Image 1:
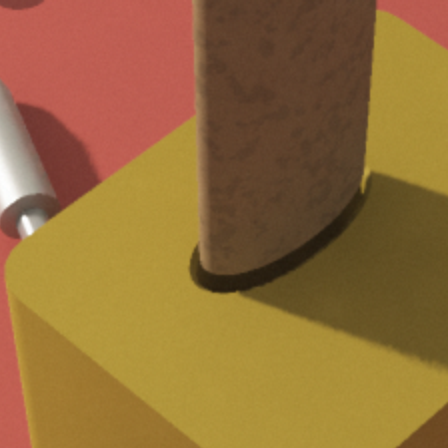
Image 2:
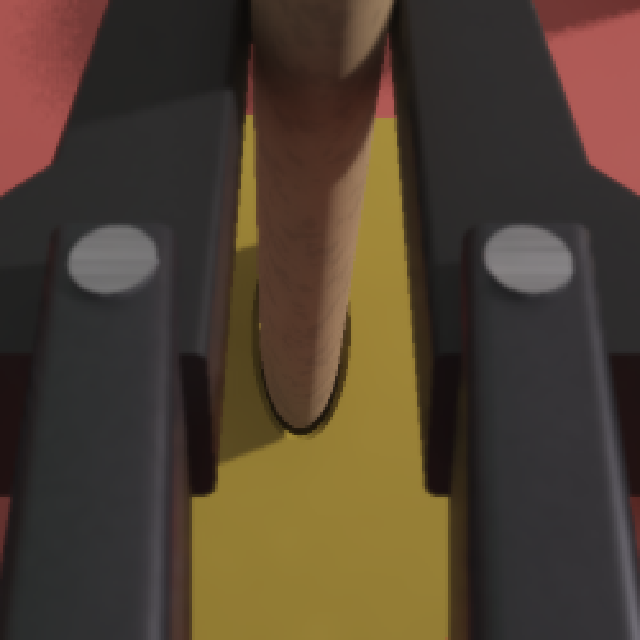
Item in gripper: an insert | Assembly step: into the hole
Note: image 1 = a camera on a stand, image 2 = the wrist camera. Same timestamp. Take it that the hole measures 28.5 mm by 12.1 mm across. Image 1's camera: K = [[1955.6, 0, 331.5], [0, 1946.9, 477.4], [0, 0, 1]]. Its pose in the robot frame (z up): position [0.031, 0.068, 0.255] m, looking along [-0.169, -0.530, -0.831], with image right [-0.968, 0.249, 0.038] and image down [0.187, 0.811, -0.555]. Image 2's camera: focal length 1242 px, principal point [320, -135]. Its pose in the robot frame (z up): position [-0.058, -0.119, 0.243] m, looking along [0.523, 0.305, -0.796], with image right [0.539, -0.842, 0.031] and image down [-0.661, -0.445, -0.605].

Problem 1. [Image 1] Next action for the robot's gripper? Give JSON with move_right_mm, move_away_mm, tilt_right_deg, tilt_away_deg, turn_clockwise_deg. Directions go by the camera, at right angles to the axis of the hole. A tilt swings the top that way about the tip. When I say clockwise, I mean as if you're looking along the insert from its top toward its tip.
{"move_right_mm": -0.1, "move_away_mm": 0.0, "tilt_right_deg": 0, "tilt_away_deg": 0, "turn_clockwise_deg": 0}
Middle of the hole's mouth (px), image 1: [282, 222]
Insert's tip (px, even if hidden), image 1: [283, 216]
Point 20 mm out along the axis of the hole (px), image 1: [285, 111]
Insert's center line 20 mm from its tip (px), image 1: [286, 105]
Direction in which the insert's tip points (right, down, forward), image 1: [-0.04, 0.55, 0.83]
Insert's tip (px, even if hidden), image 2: [300, 323]
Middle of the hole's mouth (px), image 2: [301, 325]
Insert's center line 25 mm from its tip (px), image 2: [304, 260]
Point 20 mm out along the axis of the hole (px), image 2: [304, 277]
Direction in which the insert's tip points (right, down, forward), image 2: [-0.03, 0.60, 0.80]
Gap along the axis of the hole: 1.1 mm
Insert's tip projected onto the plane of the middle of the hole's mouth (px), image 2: [300, 326]
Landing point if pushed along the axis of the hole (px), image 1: [283, 222]
